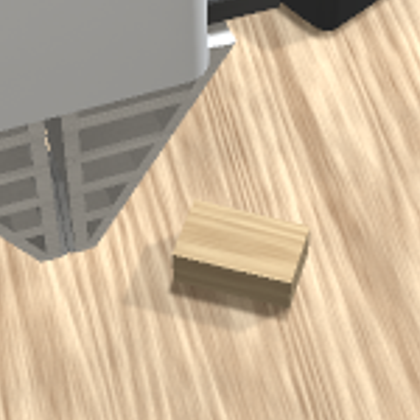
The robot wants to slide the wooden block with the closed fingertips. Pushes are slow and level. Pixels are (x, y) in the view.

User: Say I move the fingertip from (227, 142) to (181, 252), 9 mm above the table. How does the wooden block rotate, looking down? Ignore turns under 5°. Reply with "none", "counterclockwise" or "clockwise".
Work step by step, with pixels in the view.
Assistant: In the view, it goes mostly down.
The center of mass is at (241, 253).
The push's line passes left of the center of mass.
Pushing down, left of the center of mass, turns it counterclockwise.
Answer: counterclockwise
